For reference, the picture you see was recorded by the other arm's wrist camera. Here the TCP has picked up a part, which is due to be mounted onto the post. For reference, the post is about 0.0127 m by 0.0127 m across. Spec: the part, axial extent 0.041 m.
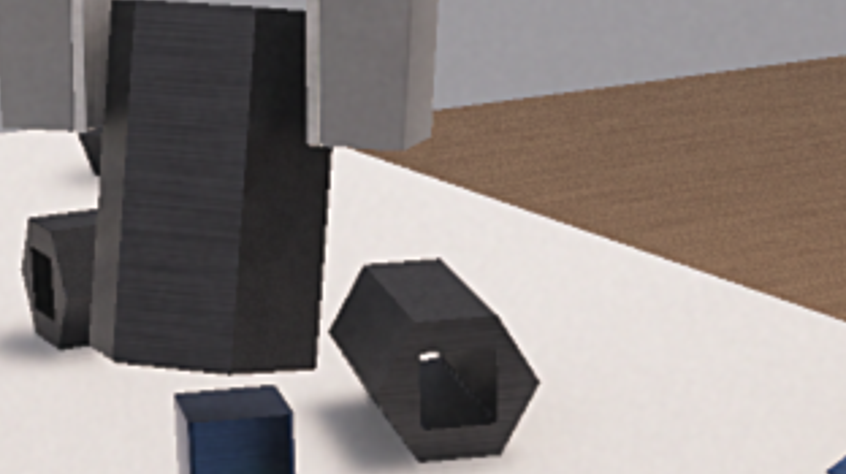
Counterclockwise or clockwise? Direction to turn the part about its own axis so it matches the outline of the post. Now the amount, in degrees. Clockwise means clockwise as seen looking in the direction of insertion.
26° counterclockwise

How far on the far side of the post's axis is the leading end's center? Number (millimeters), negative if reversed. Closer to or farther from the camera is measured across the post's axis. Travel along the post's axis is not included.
-2.2

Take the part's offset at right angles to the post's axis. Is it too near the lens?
Yes

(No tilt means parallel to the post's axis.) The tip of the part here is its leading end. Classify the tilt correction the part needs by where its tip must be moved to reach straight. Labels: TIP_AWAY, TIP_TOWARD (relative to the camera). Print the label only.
TIP_AWAY

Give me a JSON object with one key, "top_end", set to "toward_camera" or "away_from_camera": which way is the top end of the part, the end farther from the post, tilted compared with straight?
{"top_end": "away_from_camera"}

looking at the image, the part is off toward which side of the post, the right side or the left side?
the left side

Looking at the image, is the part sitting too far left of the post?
Yes

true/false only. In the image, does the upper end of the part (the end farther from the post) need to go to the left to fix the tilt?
true

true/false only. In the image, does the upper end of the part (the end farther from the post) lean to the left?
false
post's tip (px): (232, 403)
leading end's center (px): (201, 358)
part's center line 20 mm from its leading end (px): (212, 189)
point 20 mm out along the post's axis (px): (225, 240)
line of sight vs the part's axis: 83°
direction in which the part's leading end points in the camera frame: [-0.07, 0.99, 0.10]
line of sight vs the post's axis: 73°
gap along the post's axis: 6.3 mm
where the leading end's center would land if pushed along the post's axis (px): (203, 410)
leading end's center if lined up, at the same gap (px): (230, 352)
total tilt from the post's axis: 11°
